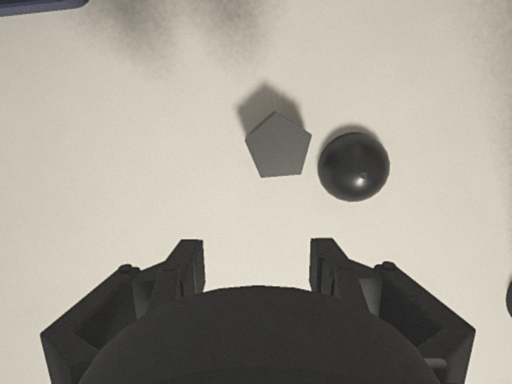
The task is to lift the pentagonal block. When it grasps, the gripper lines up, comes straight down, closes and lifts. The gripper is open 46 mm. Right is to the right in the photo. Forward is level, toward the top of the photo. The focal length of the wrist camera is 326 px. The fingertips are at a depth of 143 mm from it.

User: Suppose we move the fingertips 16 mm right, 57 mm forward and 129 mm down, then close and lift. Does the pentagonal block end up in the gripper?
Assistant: No
